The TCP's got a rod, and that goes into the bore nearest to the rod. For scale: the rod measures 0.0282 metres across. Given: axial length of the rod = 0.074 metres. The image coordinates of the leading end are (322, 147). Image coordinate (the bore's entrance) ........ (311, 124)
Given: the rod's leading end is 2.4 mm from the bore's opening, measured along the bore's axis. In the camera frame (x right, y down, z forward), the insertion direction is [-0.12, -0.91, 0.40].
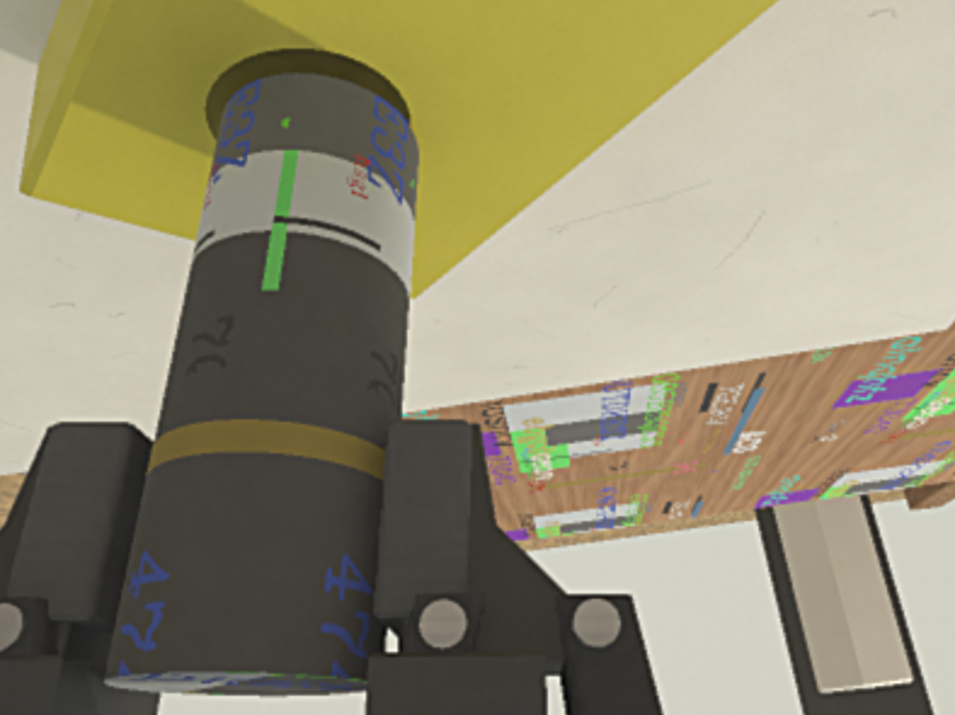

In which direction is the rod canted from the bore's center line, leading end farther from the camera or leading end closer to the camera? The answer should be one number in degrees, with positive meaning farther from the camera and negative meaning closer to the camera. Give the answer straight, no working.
1
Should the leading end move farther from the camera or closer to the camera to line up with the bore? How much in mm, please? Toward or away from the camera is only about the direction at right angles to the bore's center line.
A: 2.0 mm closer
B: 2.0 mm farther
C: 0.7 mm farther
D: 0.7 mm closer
A
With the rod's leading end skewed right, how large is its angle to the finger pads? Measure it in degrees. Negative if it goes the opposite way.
0
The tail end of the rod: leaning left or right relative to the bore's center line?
left
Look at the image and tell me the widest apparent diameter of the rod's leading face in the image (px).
202
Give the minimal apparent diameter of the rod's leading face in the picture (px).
128
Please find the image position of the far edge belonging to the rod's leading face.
(323, 205)
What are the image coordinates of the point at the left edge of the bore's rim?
(206, 118)
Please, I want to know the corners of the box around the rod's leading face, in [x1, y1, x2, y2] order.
[221, 73, 418, 207]
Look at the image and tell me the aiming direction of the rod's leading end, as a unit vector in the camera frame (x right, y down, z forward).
[-0.01, -0.90, 0.44]
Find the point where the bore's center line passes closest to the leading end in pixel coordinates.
(311, 137)
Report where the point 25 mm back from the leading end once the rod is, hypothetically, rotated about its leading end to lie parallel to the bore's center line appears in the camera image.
(326, 295)
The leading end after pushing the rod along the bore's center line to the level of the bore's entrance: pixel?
(322, 134)
